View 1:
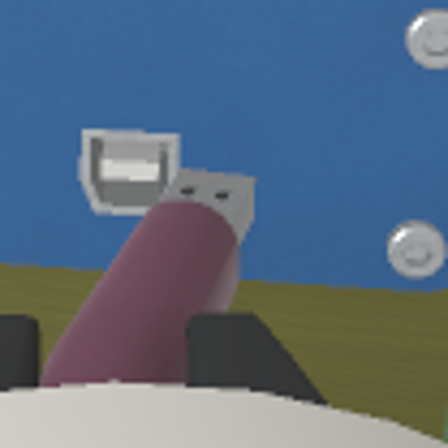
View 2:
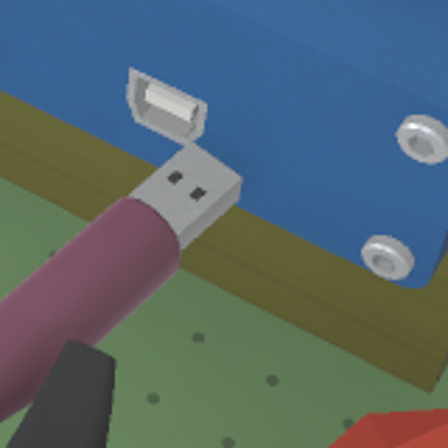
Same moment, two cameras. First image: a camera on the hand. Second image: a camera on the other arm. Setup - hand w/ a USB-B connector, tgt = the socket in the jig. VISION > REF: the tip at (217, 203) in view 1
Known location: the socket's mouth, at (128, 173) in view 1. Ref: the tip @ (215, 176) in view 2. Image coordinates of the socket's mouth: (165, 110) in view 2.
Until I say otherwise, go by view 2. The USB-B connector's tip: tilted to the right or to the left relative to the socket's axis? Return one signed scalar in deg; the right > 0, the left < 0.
12

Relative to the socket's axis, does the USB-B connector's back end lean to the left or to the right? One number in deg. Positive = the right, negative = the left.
-12

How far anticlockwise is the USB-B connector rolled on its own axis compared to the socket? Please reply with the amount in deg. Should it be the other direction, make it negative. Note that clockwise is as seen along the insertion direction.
2

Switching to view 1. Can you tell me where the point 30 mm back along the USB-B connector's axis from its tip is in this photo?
(135, 348)

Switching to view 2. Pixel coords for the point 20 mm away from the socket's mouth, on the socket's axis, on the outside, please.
(84, 223)

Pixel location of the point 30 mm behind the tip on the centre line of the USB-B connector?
(45, 325)

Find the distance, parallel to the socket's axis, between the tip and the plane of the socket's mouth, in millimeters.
5.4 mm

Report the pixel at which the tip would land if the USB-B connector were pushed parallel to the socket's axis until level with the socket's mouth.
(235, 145)

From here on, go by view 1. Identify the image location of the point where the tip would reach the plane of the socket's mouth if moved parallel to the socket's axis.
(218, 182)

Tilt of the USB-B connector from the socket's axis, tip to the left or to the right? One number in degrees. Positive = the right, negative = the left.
13

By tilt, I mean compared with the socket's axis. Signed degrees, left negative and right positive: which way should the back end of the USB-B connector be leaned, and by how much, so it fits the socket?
+13°
